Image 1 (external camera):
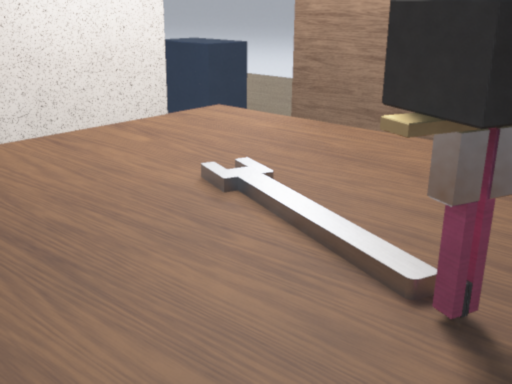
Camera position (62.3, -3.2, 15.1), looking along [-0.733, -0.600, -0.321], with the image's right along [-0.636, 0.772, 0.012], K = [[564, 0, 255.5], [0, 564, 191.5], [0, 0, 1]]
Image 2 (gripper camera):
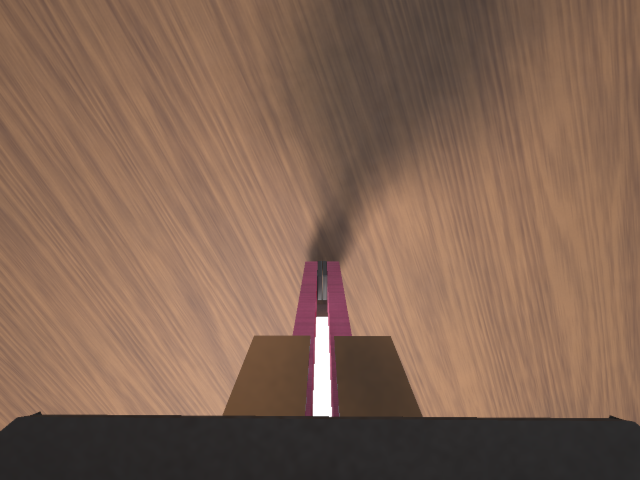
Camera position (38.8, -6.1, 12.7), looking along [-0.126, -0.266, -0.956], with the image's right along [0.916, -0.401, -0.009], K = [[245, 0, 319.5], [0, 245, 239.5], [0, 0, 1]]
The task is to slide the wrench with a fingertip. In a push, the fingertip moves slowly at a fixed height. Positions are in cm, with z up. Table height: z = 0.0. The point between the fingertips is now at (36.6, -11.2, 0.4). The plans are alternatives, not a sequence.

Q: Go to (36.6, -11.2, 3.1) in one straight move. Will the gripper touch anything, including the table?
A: No

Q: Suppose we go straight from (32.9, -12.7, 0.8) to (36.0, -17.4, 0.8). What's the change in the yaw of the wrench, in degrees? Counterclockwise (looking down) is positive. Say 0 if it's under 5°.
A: -14

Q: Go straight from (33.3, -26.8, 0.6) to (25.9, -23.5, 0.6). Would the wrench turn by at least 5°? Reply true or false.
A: true

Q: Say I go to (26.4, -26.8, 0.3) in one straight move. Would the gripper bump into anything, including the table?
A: Yes.

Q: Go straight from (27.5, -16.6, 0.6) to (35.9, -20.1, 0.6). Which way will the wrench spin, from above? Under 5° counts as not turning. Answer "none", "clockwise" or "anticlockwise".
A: clockwise

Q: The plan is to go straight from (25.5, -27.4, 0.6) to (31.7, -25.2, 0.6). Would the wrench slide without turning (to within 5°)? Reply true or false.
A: true

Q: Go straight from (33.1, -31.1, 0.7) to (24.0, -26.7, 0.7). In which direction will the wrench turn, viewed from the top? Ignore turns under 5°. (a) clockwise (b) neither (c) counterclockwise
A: a

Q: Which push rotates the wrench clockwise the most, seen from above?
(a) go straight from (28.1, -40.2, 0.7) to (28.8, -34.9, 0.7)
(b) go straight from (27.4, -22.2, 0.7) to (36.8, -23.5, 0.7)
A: (b)

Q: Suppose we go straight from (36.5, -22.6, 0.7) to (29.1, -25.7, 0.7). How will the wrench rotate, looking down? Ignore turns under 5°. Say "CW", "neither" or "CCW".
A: CCW
